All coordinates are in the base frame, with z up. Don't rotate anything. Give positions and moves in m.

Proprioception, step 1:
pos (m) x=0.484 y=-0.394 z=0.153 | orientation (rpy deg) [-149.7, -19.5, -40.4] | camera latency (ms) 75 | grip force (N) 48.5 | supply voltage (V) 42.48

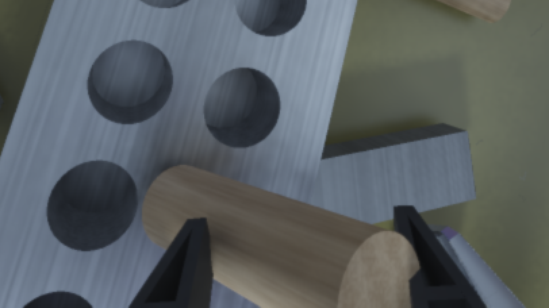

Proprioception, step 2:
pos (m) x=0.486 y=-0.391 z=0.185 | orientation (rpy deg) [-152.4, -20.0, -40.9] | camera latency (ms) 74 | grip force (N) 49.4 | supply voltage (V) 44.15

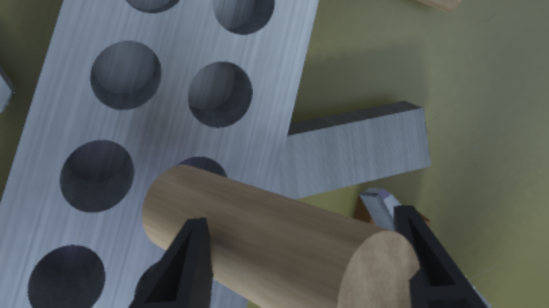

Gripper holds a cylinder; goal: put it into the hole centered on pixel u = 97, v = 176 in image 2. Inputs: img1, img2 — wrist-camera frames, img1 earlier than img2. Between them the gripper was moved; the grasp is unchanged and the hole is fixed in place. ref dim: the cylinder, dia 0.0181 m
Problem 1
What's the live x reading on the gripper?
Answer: 0.486
